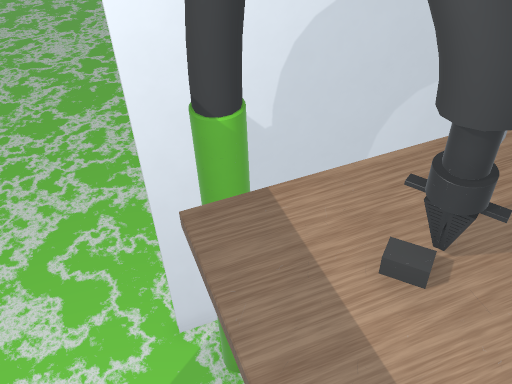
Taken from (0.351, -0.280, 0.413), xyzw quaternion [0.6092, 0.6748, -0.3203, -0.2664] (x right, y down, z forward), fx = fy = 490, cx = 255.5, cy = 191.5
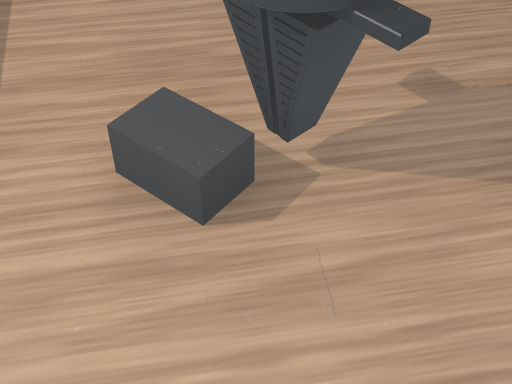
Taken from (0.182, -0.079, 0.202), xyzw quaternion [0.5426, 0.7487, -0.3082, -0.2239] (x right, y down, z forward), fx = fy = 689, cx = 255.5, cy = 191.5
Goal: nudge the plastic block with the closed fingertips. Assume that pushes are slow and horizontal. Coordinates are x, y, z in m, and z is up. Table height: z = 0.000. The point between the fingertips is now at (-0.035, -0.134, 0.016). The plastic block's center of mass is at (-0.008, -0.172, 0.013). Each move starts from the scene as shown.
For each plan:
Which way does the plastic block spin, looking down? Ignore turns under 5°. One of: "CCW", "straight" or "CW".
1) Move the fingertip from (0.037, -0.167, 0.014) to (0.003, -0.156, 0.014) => CCW
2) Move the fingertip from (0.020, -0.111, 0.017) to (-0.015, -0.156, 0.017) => CCW
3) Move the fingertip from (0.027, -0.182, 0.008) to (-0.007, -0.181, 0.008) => CW
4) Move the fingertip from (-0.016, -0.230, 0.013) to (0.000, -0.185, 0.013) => CCW
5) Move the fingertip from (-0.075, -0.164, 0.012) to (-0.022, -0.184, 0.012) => CCW
